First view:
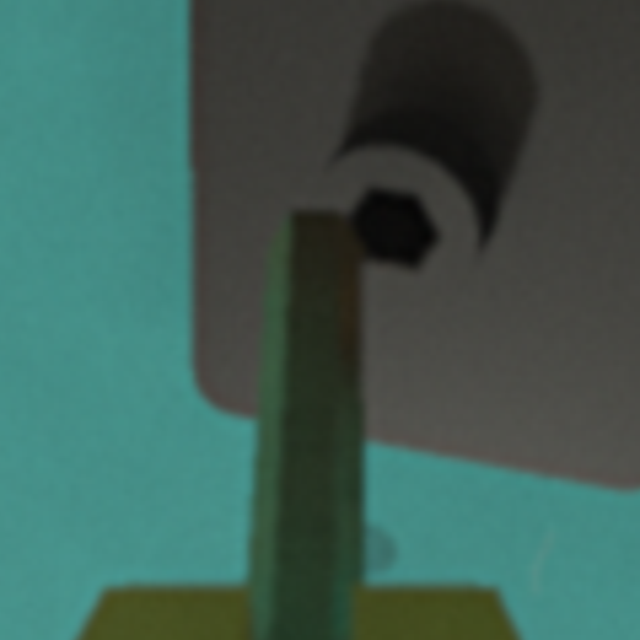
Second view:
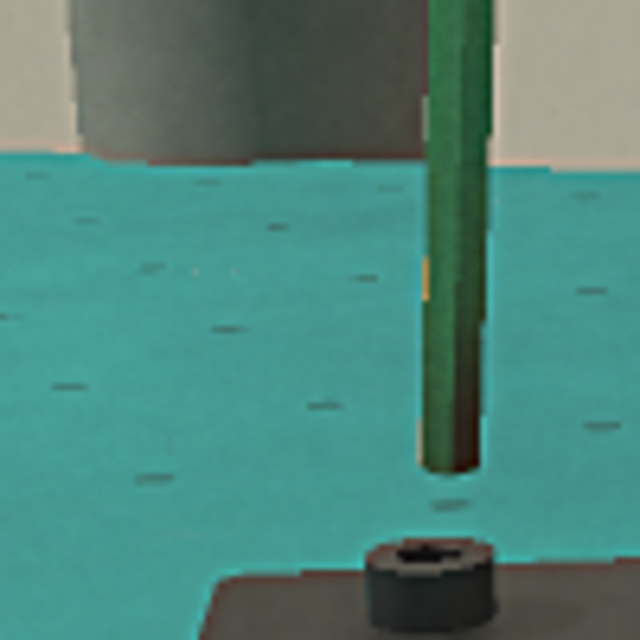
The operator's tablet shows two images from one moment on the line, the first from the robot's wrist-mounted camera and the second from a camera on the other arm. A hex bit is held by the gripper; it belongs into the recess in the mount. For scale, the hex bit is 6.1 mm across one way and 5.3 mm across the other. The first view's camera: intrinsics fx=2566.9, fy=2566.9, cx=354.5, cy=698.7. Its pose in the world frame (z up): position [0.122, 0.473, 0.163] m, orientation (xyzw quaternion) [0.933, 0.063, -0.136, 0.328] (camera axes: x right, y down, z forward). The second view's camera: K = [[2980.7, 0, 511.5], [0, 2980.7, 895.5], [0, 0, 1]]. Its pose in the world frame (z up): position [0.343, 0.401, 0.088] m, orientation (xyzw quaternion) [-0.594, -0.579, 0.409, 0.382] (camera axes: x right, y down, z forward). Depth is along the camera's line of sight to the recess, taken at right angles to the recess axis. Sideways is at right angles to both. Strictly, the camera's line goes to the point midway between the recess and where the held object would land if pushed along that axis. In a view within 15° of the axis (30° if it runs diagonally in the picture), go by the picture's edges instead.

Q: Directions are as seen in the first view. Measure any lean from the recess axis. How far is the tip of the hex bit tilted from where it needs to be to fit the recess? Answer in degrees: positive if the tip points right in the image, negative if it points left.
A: -13°
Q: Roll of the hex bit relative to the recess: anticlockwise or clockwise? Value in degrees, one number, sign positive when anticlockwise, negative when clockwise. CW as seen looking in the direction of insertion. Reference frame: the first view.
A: +2
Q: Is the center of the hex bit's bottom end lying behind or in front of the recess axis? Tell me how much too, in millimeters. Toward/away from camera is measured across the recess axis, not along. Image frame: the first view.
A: in front, 0.6 mm
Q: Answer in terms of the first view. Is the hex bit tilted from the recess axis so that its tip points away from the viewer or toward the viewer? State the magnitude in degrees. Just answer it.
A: away, 12°
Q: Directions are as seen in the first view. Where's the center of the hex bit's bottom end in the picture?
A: [315, 245]
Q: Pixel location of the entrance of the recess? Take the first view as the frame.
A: [392, 229]
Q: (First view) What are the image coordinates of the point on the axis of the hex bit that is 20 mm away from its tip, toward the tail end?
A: [311, 391]
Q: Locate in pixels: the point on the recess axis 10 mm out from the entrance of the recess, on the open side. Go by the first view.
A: [347, 301]
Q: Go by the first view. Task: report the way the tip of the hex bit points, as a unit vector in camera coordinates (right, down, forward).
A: [0.00, -0.57, 0.82]
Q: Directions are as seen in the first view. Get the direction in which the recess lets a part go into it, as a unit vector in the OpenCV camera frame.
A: [0.29, -0.59, 0.75]
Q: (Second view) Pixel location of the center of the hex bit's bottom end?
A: [449, 463]
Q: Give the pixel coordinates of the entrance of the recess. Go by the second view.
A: [429, 553]
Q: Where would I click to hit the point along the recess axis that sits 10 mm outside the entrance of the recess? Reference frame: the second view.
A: [423, 444]
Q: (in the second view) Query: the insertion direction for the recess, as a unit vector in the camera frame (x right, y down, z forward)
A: [0.04, 0.93, 0.37]
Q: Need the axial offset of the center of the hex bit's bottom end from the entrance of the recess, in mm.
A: 7.5 mm
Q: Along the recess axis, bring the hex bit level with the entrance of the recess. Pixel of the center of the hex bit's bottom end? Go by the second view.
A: [453, 544]
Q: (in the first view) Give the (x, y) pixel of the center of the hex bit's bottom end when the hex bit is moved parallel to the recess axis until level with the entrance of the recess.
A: [350, 193]
